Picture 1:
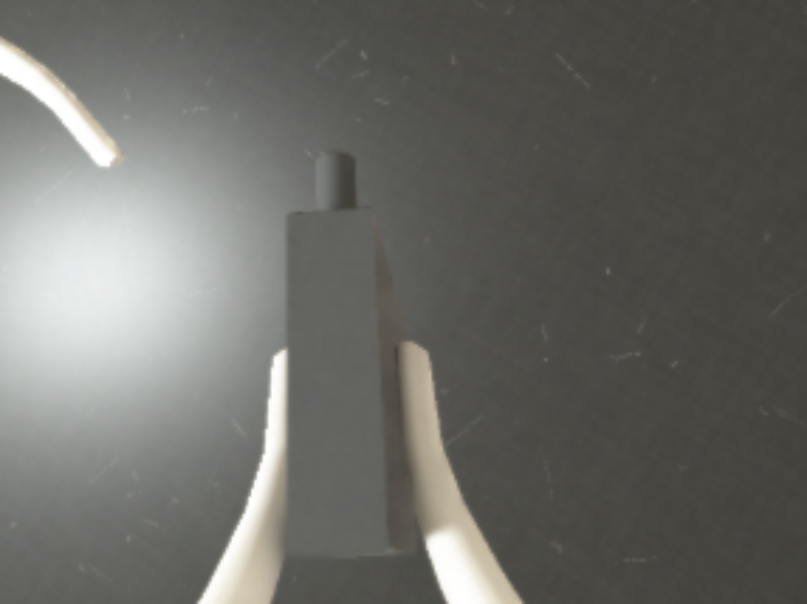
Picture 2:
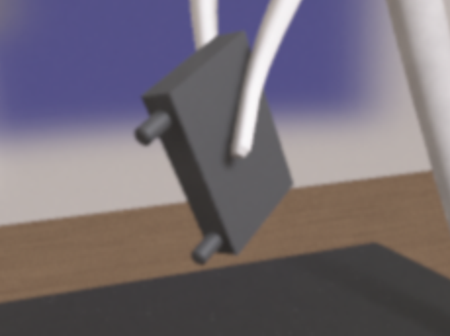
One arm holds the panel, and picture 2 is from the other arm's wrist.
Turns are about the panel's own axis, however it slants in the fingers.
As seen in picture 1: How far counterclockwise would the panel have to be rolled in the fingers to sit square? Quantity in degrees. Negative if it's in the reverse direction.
-6.9
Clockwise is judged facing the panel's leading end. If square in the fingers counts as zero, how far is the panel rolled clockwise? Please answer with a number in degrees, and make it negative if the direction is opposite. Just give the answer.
6.9
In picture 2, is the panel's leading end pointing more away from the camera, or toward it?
toward
